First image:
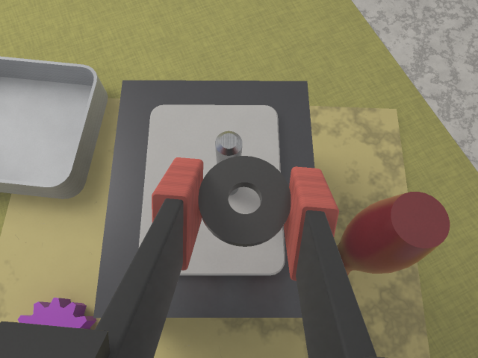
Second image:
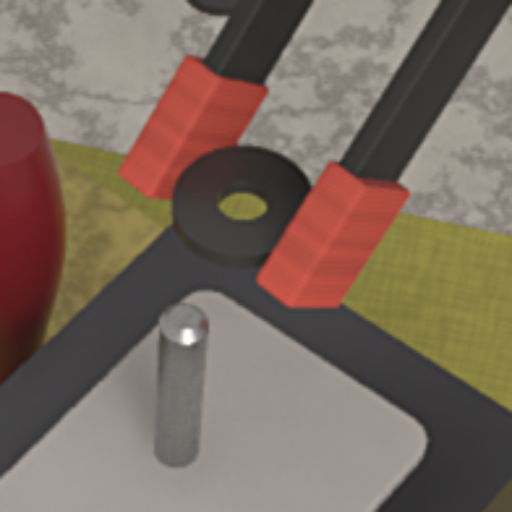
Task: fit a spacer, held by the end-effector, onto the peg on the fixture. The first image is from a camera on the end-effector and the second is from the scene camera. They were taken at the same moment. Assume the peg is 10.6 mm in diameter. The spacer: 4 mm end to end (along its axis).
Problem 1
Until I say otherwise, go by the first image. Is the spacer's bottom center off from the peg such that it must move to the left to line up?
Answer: Yes
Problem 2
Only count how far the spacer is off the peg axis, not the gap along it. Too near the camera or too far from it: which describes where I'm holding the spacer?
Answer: Too near the camera.
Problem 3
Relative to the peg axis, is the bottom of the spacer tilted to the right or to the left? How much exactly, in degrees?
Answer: 1 deg left
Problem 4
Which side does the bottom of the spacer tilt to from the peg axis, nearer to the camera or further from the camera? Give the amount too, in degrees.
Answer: 1 deg nearer
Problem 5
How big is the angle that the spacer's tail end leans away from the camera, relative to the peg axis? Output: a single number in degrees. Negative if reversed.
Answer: 1
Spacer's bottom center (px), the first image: (244, 202)
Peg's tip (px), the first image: (228, 140)
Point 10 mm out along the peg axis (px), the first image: (228, 128)
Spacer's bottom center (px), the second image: (242, 213)
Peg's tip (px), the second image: (184, 317)
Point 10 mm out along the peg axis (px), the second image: (186, 288)
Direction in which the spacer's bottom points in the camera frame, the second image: [0.04, 0.51, 0.86]
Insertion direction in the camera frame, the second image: [0.01, 0.51, 0.86]
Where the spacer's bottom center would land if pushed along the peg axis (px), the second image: (240, 231)
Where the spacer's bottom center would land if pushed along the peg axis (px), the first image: (243, 207)
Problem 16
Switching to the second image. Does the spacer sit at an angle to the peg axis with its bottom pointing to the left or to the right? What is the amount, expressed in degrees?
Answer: 2 deg right
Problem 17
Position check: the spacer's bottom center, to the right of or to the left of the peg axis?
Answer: Right
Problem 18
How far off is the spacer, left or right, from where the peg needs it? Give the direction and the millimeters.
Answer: 11 mm right
